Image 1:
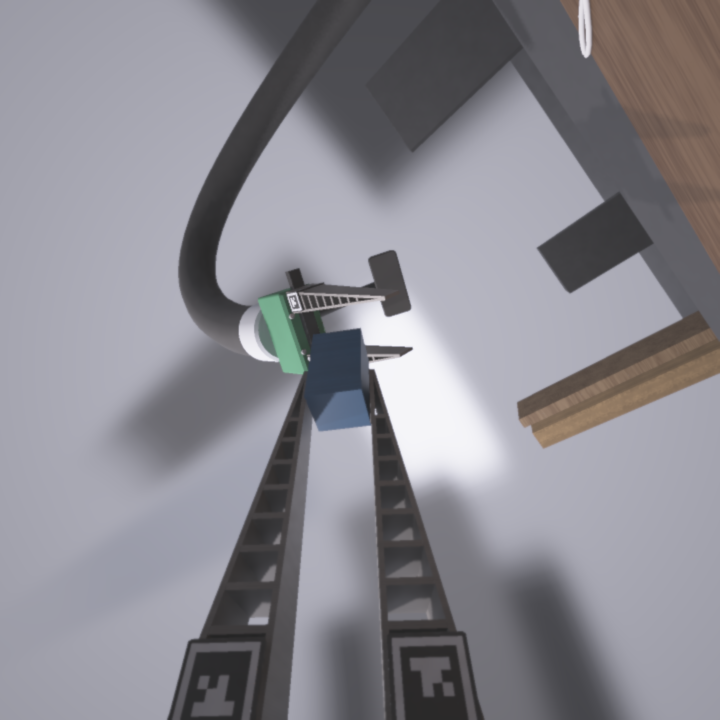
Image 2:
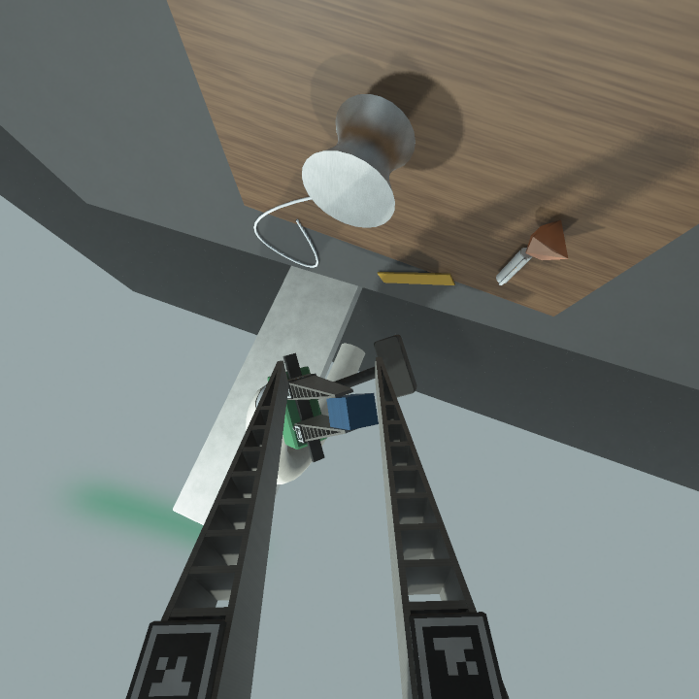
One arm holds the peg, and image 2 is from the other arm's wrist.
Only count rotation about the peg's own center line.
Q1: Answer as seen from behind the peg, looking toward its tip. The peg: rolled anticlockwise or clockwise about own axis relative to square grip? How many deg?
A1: Anticlockwise, 8 deg
